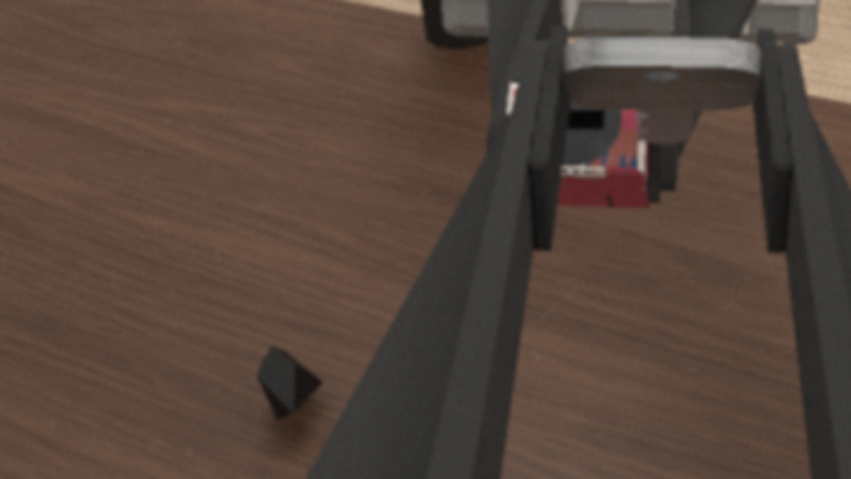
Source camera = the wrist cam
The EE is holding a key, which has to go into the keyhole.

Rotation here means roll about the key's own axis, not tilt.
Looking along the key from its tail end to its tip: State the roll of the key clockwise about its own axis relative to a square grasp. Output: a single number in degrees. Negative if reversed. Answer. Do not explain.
0
